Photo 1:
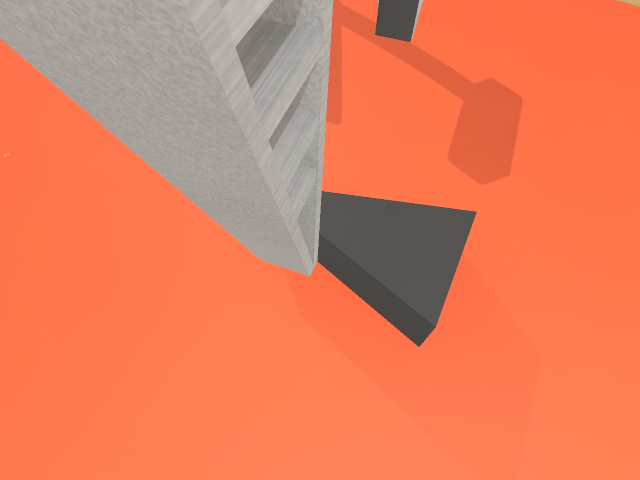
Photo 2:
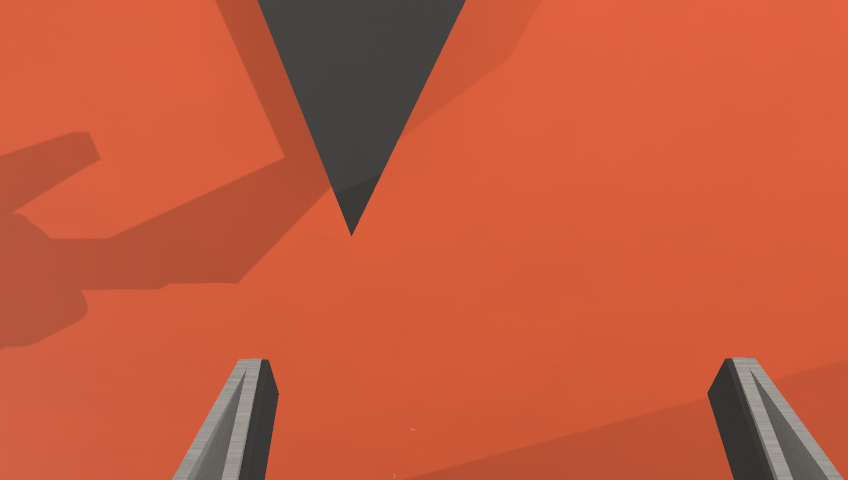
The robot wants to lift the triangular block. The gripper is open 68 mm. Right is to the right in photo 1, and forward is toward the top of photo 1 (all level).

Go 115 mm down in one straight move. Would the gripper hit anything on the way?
Yes
